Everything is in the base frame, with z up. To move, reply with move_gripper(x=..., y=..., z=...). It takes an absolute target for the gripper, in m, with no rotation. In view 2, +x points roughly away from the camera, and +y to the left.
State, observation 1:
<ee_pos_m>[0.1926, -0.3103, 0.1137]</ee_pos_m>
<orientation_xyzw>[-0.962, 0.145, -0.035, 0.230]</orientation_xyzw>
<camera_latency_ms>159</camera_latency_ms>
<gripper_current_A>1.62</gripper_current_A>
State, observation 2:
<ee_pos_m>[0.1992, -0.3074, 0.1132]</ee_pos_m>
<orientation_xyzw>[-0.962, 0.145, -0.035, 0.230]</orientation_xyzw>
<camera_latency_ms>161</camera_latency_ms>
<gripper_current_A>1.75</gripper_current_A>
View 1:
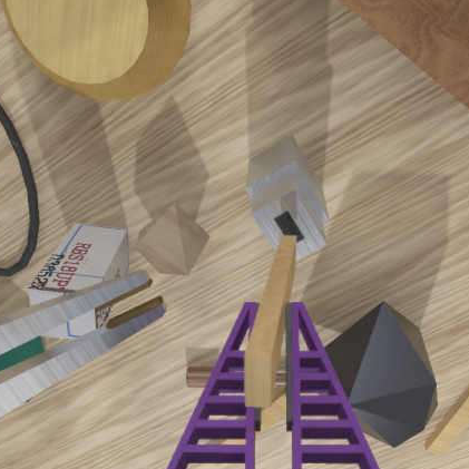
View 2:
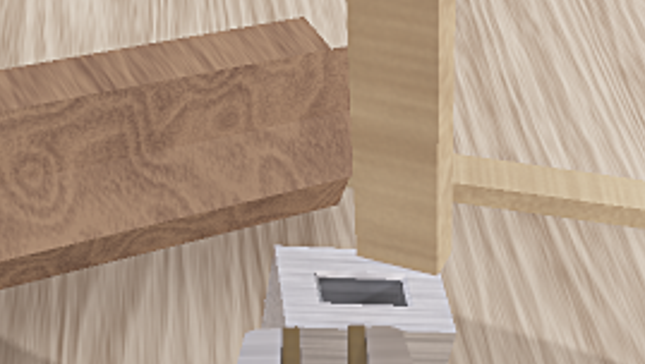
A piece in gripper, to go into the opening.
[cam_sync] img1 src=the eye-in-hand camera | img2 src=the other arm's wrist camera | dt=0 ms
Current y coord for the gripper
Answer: -0.3074 m
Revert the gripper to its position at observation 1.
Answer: move_gripper(x=0.1926, y=-0.3103, z=0.1137)
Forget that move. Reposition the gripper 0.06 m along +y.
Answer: move_gripper(x=0.1992, y=-0.2474, z=0.1132)
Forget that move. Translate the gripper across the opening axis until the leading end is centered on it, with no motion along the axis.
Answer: move_gripper(x=0.2009, y=-0.3033, z=0.1132)
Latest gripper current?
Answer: 1.75 A
